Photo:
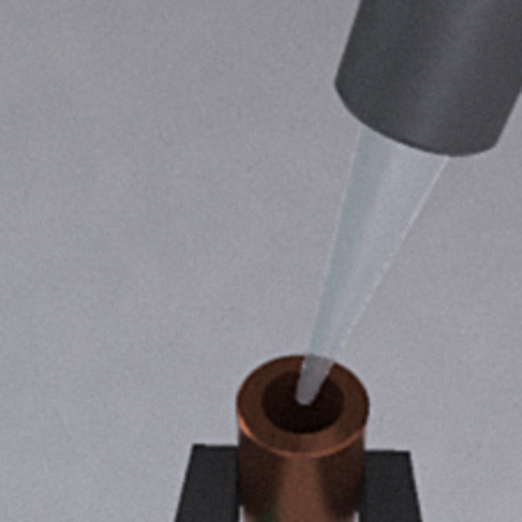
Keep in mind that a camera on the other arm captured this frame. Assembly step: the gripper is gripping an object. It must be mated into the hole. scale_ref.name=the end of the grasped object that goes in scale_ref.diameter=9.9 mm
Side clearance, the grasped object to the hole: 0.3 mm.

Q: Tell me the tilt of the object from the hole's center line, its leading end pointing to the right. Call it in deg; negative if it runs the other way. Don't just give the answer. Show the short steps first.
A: Leading end at (303, 399)
30 mm back along its center line: (386, 187)
If it were straight, that would be at (309, 203)
The difference has a component of 77.9 px to the right
At about 9.9 px/mm, that's 77.9 / 9.9 = 7.9 mm
Its rear end leans asin(7.9 / 30) = 15° that way, so its leading end points to the left
Final answer: -15
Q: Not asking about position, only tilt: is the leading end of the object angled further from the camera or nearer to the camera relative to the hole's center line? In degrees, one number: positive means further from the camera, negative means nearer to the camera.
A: -10
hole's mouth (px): (302, 401)
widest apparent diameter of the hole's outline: 84 px
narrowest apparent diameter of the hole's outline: 64 px
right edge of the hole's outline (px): (344, 402)
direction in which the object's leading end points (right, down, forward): [-0.28, 0.73, 0.62]
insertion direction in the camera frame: [-0.02, 0.65, 0.76]
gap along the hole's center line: 0.4 mm
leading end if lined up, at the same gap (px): (302, 399)
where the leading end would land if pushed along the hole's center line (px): (303, 401)
